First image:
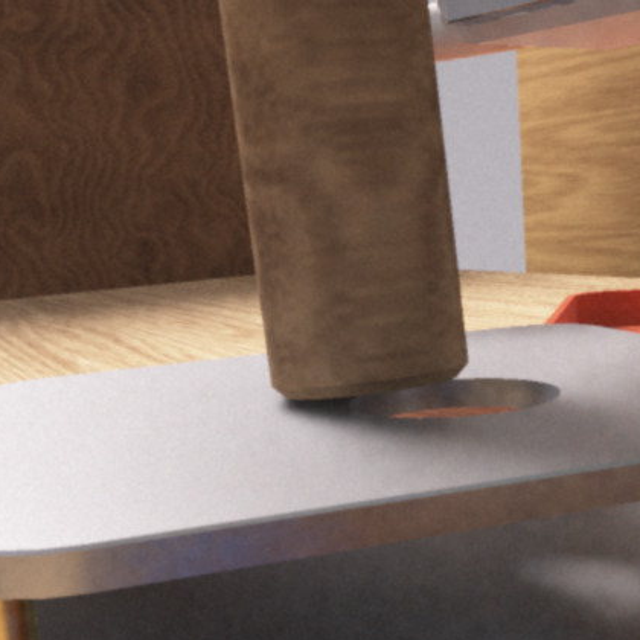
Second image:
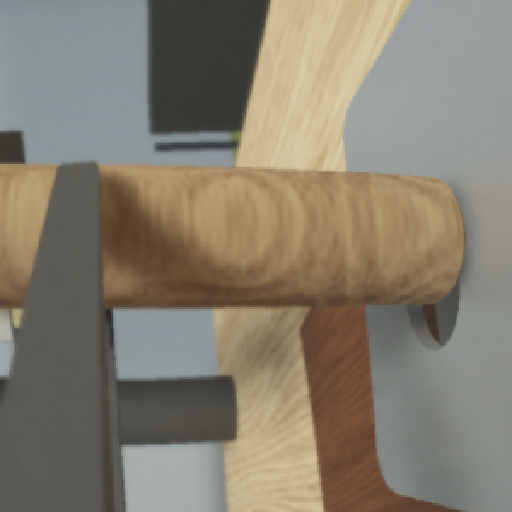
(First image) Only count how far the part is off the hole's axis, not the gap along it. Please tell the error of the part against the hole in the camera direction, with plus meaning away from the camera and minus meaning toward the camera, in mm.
+5.0 mm
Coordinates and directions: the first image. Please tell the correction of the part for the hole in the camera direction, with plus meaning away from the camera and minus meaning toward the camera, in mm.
-5.0 mm
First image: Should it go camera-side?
Yes.
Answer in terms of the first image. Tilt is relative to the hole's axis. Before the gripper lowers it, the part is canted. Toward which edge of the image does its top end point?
Left
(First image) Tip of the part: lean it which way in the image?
Left
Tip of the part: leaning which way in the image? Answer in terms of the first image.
Right
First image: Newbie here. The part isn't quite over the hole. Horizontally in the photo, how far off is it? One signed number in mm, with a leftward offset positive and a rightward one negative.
+10.8 mm
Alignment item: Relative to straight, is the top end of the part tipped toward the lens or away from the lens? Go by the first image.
The top end is tipped 4° away from the lens.
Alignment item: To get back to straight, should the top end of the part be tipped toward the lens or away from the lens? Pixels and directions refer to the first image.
The top end should be tipped 4° toward the lens.
